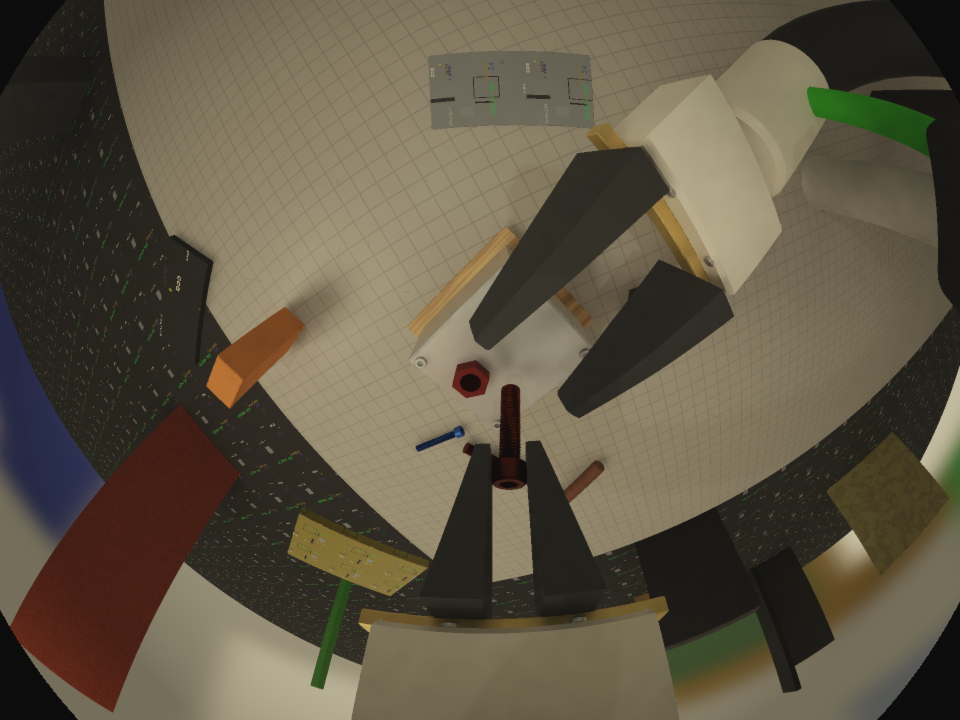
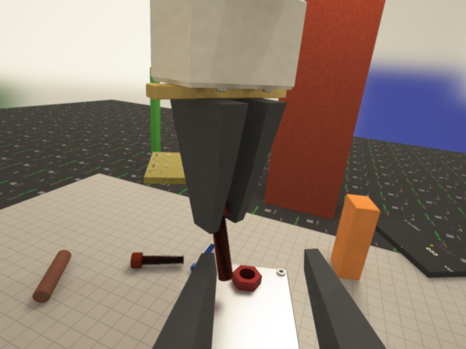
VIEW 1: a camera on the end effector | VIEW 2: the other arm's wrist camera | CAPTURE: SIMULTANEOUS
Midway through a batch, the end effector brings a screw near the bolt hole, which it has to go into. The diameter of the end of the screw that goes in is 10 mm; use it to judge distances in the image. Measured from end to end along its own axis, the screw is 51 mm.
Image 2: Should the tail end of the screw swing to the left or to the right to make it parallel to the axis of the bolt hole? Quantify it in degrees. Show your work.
Tip at (225, 278)
30 mm back along its center line: (219, 232)
If it were straight, that would be at (229, 238)
The difference has a component of 11.2 px to the left
At about 1.62 px/mm, that's 11.2 / 1.62 = 6.9 mm
Its tail end leans asin(6.9 / 30) = 13° that way, so its tip points to the right
Answer: 13° right

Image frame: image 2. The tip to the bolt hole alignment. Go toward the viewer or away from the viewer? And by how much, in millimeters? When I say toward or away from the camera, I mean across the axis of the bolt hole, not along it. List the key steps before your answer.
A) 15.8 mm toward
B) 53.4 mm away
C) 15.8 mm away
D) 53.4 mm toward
Image 2: tip at (225, 278), bolt hole at (247, 273)
Image 1: tip at (510, 389), bolt hole at (470, 383)
Let g be the gap along the axis, d the offset away from image 2's camera, and s the offset to the right in image 2
s ≈ -13.8 mm
In image 2 it looks -4.7 mm out along the axis: 0.77 g + 0.64 d + 0.03 s = -4.7
In image 1 it looks 20.6 mm across the axis (right is positive): -0.63 d - 0.77 s = 20.6
Solving: g = 7.6 mm, d = -15.8 mm
Answer: C

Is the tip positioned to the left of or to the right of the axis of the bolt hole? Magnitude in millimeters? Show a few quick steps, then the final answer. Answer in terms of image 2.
Tip at (225, 278), bolt hole at (247, 273)
Gap along the axis ≈ 7.2 mm
Pushed straight in, it lands at (225, 287)
Its miss has a component of 20.6 px to the left
Scale that way ≈ 1.49 px/mm
Offset = 20.6 / 1.49 = 13.8 mm
Answer: 13.8 mm left

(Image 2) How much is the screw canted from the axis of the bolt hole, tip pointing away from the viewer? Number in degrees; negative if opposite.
-16
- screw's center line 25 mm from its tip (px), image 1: (510, 432)
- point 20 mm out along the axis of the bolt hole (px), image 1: (468, 405)
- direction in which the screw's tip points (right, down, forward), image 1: [0.07, -0.74, 0.67]
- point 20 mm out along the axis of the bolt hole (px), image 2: (250, 249)
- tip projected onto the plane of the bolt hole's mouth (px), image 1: (510, 381)

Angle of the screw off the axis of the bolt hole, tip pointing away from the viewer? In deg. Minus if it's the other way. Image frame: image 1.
-21
